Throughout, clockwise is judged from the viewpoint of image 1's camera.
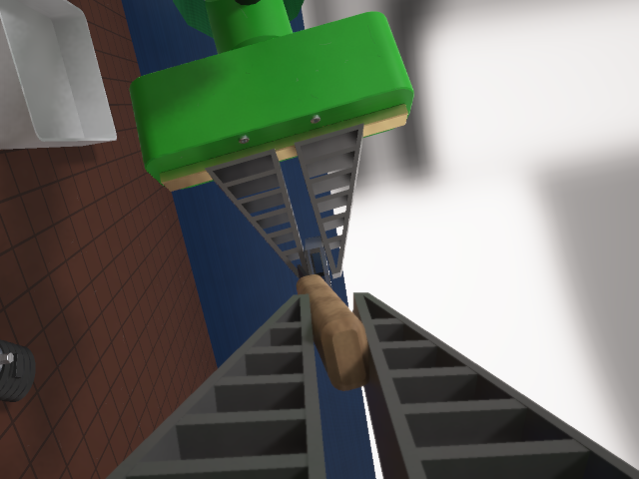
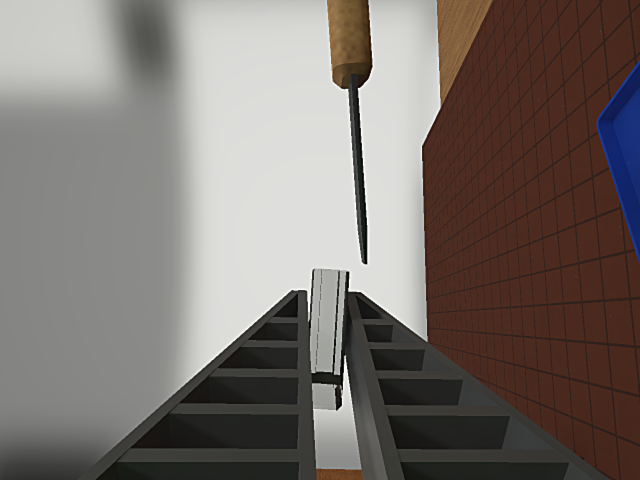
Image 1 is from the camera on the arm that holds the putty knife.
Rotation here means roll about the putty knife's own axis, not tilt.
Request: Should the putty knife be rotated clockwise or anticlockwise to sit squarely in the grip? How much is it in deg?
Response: Clockwise, 11 deg
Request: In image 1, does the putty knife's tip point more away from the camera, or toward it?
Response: Away
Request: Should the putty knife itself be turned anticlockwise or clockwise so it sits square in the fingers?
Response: Clockwise
